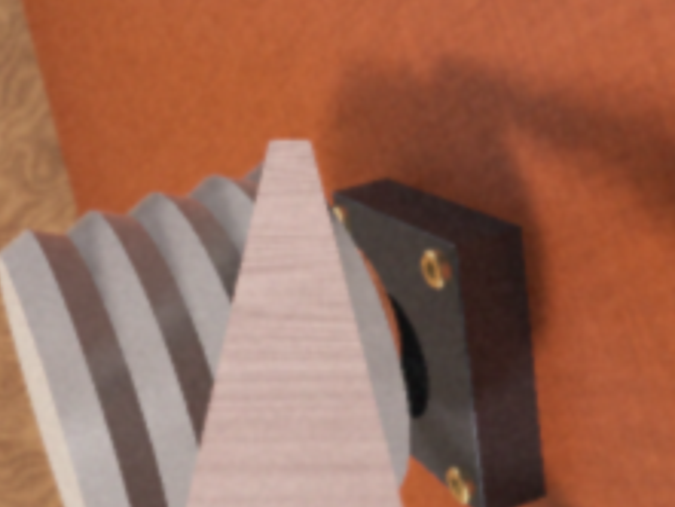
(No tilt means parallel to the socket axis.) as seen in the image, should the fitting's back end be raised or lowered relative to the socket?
it should be raised.
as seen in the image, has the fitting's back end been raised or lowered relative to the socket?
it's been lowered.
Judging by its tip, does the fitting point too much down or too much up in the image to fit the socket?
up
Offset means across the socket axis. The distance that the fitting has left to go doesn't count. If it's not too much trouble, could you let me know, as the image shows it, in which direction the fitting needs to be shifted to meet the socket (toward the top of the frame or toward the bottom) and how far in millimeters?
Toward the bottom of the frame, 9 mm
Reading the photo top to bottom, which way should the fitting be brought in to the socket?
Toward the bottom
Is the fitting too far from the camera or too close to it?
Too close to the camera, by 37 mm.
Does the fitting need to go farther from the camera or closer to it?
Farther from the camera, by 37 mm.
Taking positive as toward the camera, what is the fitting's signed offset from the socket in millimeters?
+37 mm
